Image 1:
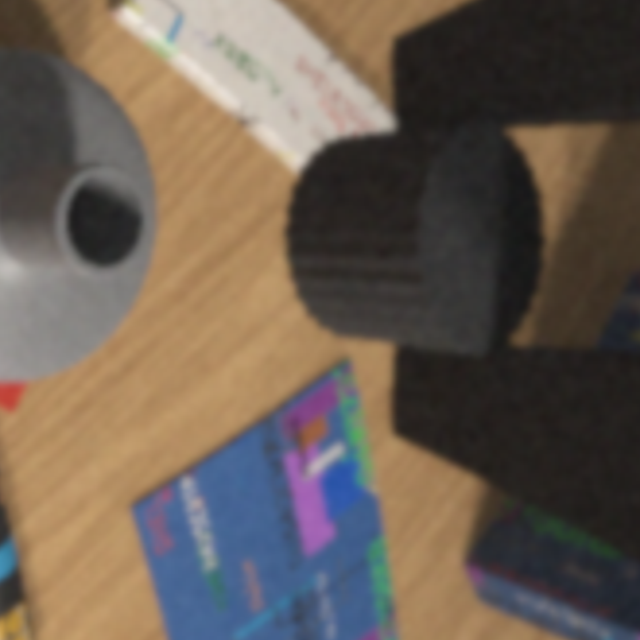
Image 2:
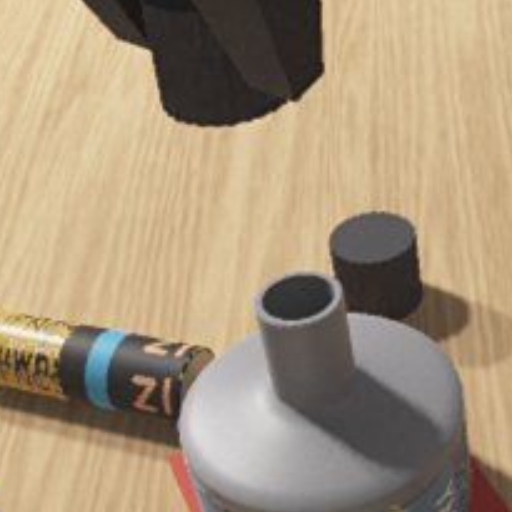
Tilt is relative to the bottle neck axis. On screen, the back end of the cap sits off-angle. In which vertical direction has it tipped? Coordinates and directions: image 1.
Up
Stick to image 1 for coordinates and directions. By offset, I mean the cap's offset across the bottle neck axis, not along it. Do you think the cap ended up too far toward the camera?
No
